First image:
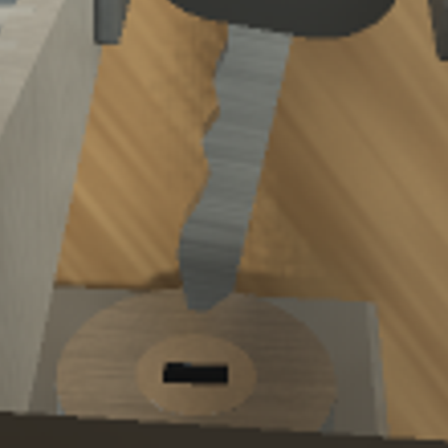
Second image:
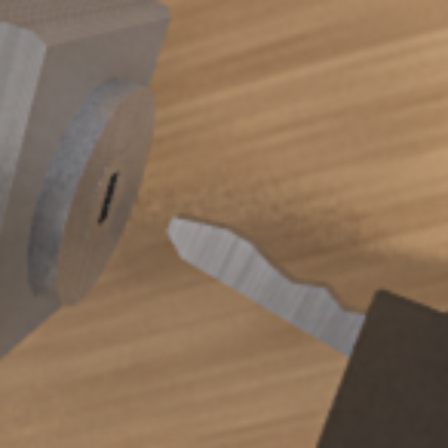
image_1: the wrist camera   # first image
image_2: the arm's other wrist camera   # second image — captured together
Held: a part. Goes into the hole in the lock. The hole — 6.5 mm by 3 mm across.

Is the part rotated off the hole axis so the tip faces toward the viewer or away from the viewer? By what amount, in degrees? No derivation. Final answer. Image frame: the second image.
away, 1 deg

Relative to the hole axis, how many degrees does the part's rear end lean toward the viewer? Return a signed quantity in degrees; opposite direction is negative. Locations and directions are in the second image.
1

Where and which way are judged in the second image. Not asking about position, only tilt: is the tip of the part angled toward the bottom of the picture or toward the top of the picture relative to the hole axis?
up

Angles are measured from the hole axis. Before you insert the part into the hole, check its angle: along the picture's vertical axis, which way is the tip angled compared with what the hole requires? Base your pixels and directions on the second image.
Up
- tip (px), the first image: [197, 301]
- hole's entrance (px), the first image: [195, 374]
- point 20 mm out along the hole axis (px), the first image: [199, 205]
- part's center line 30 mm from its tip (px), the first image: [253, 46]
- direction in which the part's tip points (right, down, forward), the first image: [-0.15, 0.87, 0.47]
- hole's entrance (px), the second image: [108, 197]
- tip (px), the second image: [173, 221]
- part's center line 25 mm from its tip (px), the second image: [352, 327]
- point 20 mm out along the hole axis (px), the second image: [260, 254]
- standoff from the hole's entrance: 9 mm
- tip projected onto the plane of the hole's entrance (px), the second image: [108, 197]
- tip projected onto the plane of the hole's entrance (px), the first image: [196, 373]

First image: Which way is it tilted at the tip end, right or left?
left
